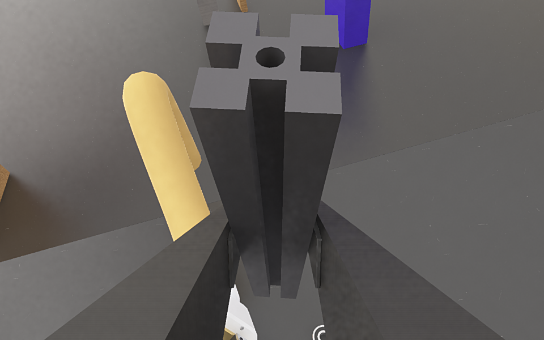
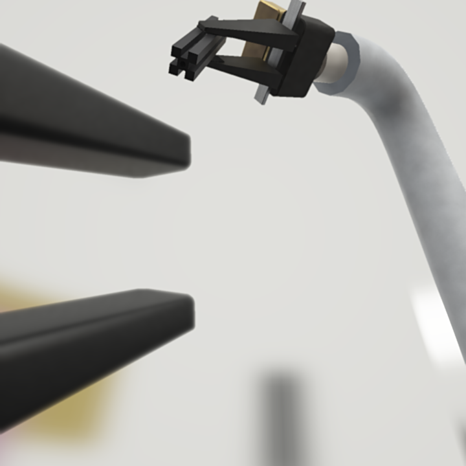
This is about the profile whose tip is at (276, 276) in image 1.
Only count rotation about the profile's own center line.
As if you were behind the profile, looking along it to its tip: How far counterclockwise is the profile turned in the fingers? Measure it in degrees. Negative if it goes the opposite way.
-4

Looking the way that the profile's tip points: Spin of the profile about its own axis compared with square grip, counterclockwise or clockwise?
clockwise

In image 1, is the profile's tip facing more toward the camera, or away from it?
away
